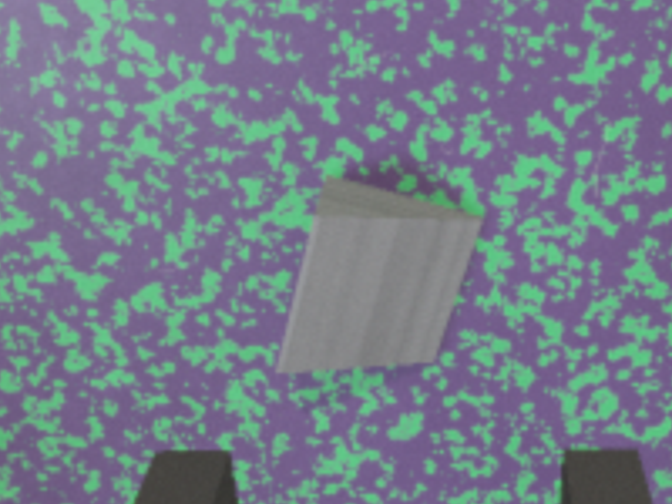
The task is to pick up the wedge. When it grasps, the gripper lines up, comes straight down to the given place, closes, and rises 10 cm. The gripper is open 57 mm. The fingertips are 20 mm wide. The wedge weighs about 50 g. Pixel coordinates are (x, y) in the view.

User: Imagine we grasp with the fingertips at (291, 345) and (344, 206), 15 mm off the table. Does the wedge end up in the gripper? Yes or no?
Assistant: No
